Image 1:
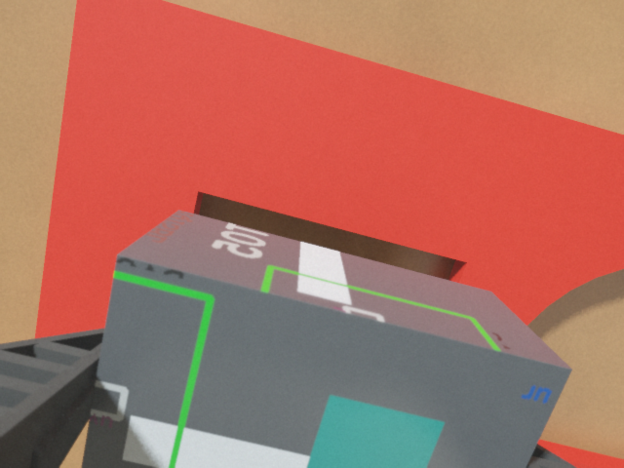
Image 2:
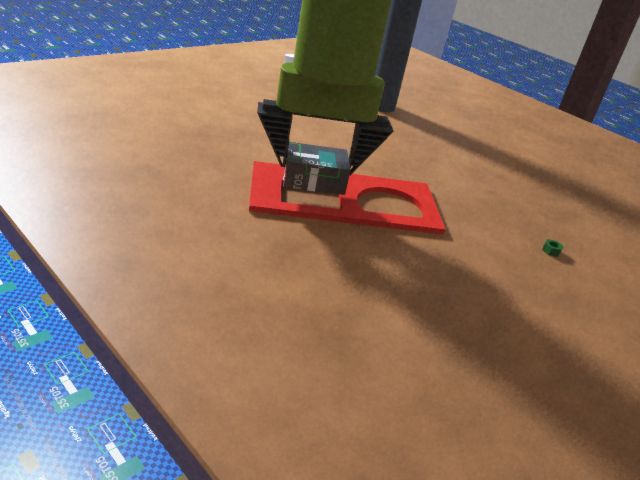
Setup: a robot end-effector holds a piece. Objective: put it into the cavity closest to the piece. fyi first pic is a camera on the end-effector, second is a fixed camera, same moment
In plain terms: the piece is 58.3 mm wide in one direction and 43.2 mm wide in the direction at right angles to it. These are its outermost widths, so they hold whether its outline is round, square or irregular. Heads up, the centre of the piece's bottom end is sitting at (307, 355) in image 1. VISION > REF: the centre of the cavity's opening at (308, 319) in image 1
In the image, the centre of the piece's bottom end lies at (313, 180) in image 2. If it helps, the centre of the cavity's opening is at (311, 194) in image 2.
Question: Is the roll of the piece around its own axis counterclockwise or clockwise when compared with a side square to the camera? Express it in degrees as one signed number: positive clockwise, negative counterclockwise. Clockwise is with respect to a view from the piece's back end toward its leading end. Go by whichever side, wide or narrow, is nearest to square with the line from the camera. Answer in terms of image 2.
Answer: -7
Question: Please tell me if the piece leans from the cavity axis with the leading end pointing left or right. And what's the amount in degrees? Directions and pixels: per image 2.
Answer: 0 degrees
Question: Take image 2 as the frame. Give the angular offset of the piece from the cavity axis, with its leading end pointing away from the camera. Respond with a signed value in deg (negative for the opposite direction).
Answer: 0
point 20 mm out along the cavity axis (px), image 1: (307, 367)
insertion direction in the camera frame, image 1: [0.00, -0.26, 0.96]
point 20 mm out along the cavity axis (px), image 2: (314, 176)
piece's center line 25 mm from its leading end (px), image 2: (318, 157)
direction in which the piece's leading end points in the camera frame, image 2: [-0.16, 0.82, 0.54]
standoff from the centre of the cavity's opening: 15 mm
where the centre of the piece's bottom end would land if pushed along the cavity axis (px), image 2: (311, 194)
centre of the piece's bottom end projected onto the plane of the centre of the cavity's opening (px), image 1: (307, 320)
